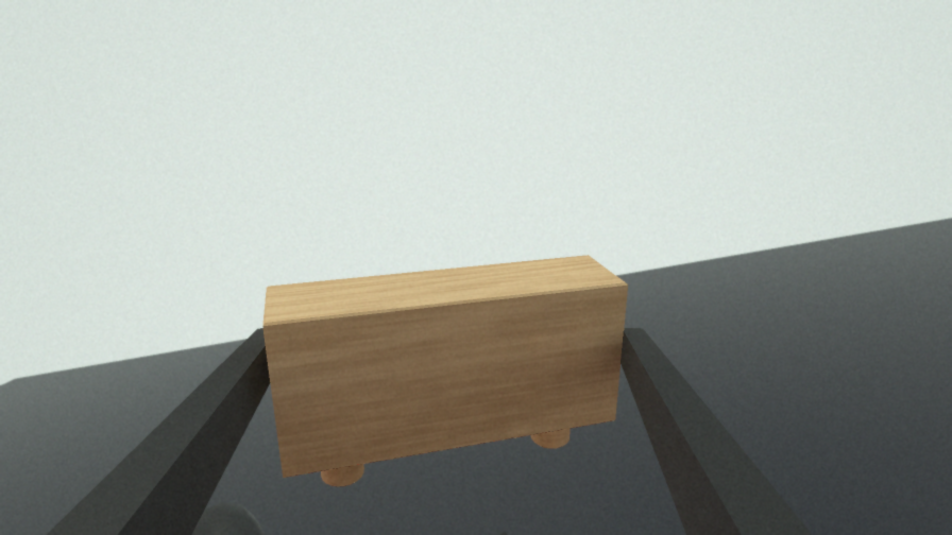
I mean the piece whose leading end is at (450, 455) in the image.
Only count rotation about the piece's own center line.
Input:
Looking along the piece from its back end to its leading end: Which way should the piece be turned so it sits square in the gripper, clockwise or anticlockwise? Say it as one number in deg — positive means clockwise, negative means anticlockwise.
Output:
15.6
